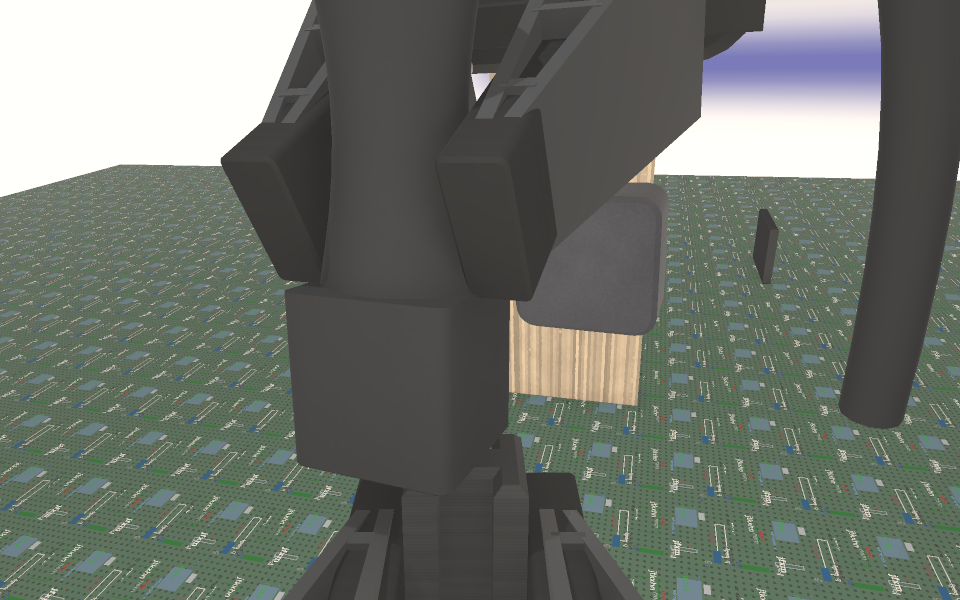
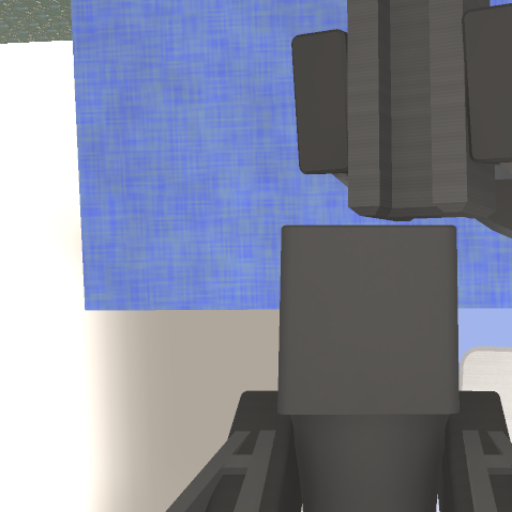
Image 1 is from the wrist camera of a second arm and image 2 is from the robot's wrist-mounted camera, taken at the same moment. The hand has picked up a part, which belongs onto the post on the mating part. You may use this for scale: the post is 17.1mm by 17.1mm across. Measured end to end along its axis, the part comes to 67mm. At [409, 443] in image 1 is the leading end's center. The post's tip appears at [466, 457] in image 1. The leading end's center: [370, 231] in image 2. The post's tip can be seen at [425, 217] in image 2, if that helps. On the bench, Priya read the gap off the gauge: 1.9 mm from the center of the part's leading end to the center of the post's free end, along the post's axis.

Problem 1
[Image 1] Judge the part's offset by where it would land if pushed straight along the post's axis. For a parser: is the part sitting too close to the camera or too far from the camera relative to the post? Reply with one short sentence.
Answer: It is too far from the camera.
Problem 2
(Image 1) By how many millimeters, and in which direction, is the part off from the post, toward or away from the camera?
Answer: 1.4 mm away from the camera
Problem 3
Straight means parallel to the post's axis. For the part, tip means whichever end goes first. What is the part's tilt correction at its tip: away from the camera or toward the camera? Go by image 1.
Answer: The tip needs 1.7° away from the camera.
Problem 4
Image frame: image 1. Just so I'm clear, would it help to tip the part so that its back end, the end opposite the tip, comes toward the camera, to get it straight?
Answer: Yes
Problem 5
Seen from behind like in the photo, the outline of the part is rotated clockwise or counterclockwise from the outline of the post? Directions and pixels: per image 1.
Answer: clockwise
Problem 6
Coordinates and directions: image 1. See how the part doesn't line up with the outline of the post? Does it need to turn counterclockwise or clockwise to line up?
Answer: counterclockwise
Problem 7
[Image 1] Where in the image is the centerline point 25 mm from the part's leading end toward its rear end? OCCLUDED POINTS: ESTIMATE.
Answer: [404, 276]
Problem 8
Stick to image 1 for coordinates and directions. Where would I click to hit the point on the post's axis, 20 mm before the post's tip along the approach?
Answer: [465, 327]
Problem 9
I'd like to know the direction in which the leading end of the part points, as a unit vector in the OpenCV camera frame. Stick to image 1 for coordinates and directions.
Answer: [0.00, 0.97, 0.24]
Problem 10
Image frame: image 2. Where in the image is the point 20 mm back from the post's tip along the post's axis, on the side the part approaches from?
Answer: [428, 356]
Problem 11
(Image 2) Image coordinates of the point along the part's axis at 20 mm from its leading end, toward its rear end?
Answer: [370, 368]
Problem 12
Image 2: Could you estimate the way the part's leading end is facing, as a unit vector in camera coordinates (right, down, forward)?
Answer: [0.00, -0.99, 0.14]
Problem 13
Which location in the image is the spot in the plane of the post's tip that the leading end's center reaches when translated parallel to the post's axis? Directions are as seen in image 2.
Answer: [370, 218]
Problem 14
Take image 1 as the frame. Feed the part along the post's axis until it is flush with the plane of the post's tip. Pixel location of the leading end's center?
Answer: [409, 454]
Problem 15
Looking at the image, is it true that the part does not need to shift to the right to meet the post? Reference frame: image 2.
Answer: No
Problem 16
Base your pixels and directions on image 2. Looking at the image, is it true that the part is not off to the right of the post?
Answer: Yes
